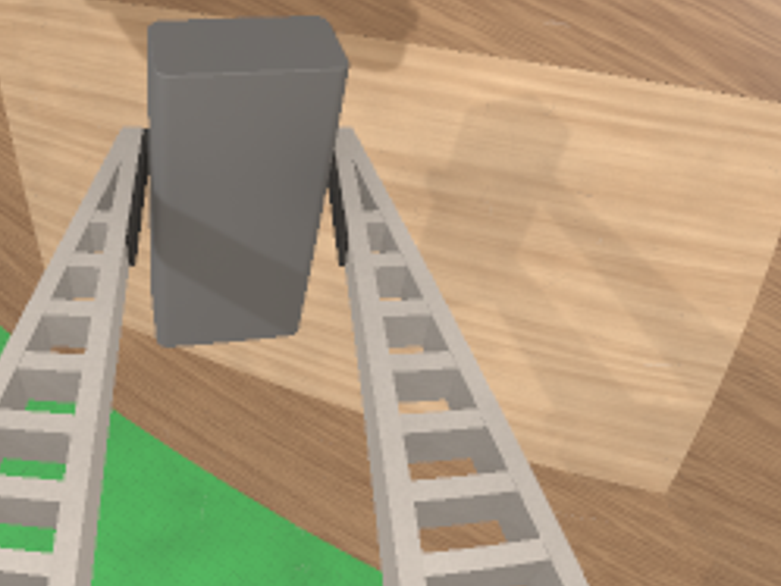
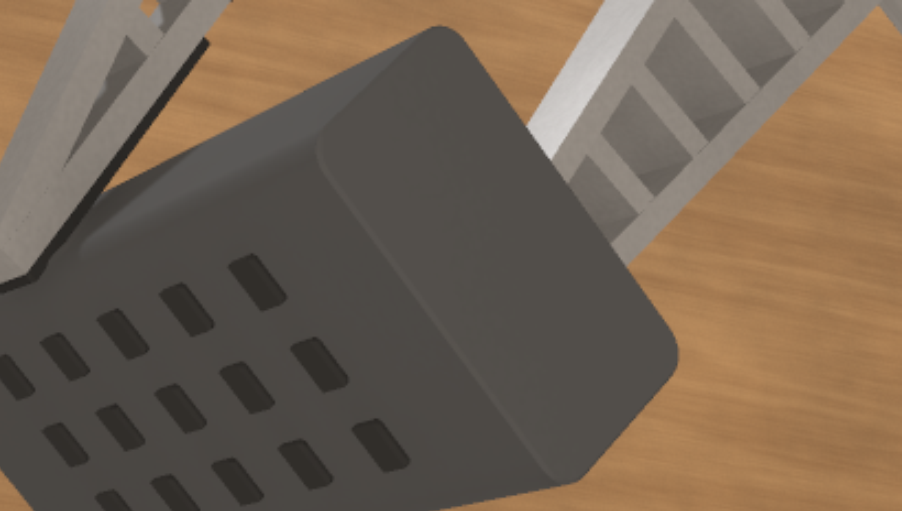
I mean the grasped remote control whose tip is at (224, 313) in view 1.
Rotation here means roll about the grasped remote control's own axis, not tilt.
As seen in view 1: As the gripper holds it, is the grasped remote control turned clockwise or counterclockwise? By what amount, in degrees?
Counterclockwise, 9.5 degrees
